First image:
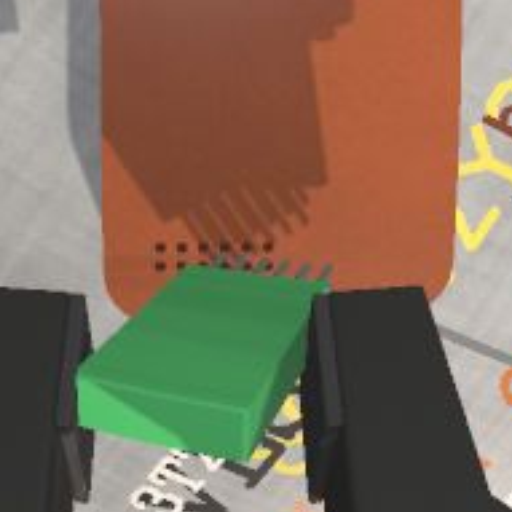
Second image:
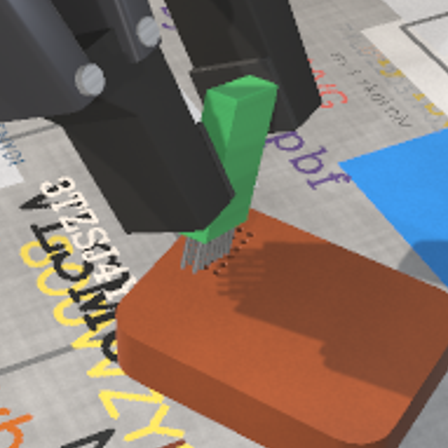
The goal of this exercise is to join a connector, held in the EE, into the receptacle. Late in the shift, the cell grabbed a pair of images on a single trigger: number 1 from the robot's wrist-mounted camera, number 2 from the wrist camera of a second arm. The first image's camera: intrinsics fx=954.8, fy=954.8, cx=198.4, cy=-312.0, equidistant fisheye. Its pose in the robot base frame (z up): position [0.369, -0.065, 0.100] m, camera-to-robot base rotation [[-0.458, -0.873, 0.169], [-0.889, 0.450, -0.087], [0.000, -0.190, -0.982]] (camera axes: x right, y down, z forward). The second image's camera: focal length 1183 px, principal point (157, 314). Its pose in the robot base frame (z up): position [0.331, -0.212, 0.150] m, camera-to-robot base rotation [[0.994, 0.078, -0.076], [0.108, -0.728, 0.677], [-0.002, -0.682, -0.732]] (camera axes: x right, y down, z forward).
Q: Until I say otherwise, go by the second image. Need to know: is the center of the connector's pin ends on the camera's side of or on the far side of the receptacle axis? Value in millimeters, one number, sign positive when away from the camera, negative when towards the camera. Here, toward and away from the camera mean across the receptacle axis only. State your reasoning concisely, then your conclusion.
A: The second image: tip at (205, 260), receptacle at (228, 250)
The first image: tip at (275, 271), receptacle at (213, 257)
Let g be the gap along the axis, d the offset away from the second image's camera, and s the offset to the right in the second image
s ≈ -4.3 mm
In the second image it looks -2.1 mm out along the axis: 0.72 g + 0.69 d + 0.01 s = -2.1
In the first image it looks 7.1 mm across the axis (right is positive): -0.89 d - 0.46 s = 7.1
Solving: g = 2.7 mm, d = -5.8 mm
So: -5.8
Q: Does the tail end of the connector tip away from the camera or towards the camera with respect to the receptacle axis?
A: away
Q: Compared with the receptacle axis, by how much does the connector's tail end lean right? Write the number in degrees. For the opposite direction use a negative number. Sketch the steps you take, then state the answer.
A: Tip at (205, 260)
30 mm back along its center line: (238, 111)
If it were straight, that would be at (210, 135)
The difference has a component of 27.3 px right
At about 5.72 px/mm, that's 27.3 / 5.72 = 4.8 mm
Its tail end leans asin(4.8 / 30) = 9° that way, so its tip points left
So: 9
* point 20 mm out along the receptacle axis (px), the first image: (216, 331)
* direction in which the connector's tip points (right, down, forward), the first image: [0.36, 0.15, 0.92]
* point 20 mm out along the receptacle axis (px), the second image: (232, 171)
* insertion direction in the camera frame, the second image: [0.00, 0.68, 0.73]
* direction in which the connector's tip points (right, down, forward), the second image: [-0.18, 0.87, 0.47]
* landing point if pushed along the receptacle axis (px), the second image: (204, 270)
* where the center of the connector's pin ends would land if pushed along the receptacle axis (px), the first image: (273, 263)
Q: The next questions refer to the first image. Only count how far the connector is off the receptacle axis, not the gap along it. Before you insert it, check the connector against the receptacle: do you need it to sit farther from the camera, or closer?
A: Closer
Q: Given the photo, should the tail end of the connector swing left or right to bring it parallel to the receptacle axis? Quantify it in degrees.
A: right, 21 degrees
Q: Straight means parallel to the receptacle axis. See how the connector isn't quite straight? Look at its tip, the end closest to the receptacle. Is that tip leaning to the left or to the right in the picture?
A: Right
